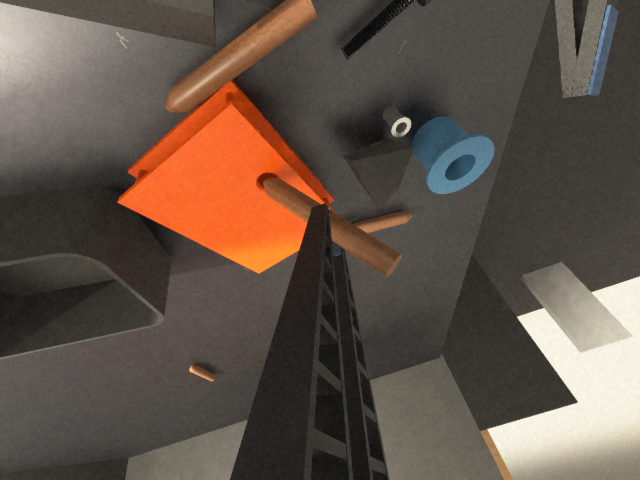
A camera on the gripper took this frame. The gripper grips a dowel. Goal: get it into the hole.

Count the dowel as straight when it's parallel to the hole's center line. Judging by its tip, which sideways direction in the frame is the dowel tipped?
Left
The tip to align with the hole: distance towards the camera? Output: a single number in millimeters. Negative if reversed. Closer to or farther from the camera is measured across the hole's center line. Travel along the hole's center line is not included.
-3.3
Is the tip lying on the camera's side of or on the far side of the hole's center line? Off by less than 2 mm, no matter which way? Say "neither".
Camera's side
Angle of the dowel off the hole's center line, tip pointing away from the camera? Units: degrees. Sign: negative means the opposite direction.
1.4
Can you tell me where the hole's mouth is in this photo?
(268, 182)
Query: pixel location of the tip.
(265, 182)
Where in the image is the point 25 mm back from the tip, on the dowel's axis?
(299, 204)
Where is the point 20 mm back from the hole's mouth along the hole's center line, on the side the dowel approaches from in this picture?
(272, 207)
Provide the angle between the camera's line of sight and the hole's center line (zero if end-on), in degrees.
38.4
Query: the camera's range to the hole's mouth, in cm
15.1 cm
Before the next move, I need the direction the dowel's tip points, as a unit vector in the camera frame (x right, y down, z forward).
[-0.74, -0.52, 0.43]
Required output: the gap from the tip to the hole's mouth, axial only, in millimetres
3.7
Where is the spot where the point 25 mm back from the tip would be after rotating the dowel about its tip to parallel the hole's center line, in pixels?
(271, 216)
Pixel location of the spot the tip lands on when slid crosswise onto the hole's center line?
(269, 186)
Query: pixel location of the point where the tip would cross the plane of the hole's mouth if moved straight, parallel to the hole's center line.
(265, 177)
